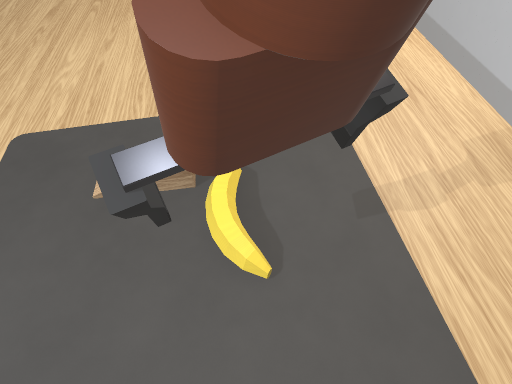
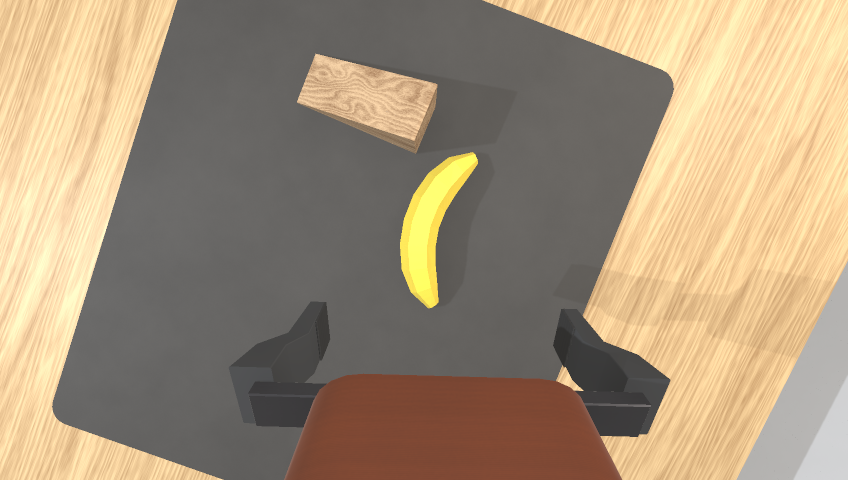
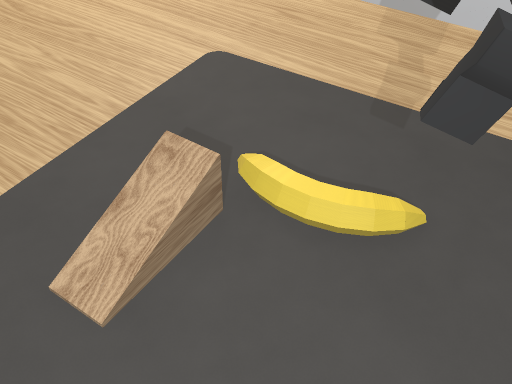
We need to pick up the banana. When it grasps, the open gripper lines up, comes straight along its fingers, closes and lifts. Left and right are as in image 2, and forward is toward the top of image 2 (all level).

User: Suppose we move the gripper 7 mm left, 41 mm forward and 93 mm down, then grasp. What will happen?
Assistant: It's held firmly, and lifts cleanly.

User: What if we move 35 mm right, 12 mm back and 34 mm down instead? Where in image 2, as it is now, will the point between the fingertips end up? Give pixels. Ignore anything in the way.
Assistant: [499, 325]

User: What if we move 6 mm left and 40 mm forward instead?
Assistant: [429, 240]

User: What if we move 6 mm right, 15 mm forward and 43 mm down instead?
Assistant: [448, 277]

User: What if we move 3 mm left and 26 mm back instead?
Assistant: [436, 377]

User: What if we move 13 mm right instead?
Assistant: [469, 324]

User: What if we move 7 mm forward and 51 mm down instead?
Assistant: [438, 287]
